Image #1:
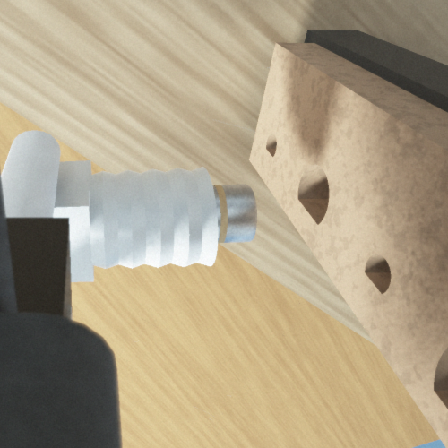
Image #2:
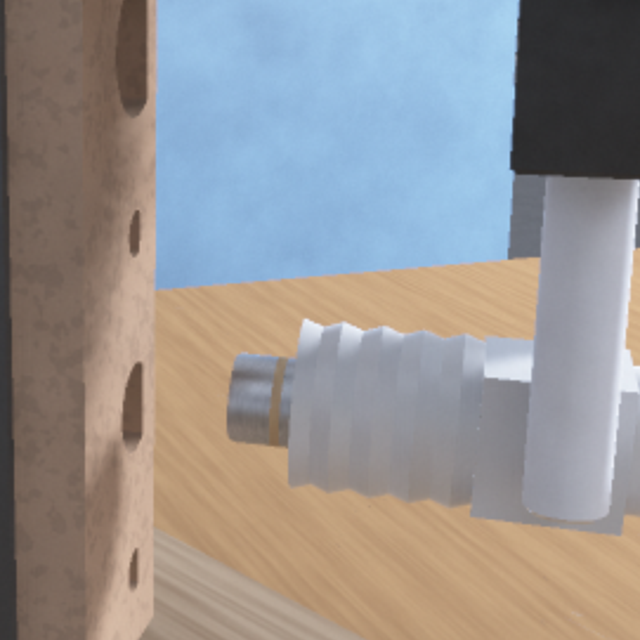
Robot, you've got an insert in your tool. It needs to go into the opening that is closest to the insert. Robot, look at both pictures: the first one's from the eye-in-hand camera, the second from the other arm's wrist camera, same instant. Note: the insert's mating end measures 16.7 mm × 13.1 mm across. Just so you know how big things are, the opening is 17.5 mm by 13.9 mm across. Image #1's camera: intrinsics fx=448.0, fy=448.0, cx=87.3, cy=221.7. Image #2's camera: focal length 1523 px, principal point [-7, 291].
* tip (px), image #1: [248, 213]
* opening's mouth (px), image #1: [312, 195]
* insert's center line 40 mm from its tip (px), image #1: [105, 218]
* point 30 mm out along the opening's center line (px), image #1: [205, 195]
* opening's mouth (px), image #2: [135, 407]
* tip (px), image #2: [234, 396]
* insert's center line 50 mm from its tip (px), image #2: [514, 427]
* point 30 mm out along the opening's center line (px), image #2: [293, 424]
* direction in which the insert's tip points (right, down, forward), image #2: [-0.95, -0.09, 0.29]
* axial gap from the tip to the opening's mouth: 17.9 mm
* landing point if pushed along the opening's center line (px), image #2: [142, 387]
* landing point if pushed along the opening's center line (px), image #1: [311, 214]
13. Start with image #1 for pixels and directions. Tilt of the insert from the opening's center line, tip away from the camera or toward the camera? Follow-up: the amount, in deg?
toward, 3 deg
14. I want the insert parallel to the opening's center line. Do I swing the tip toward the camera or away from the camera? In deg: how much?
away, 3 deg
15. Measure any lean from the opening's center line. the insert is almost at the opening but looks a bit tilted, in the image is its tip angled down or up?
its tip is angled up.
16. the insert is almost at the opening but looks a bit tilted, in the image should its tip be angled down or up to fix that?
its tip should be angled down.
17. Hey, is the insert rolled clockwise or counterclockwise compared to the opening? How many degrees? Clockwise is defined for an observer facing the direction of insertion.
0 deg
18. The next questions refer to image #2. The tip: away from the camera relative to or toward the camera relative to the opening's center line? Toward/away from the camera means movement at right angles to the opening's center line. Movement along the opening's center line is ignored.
away
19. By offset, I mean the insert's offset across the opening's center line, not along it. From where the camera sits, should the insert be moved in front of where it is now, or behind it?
in front
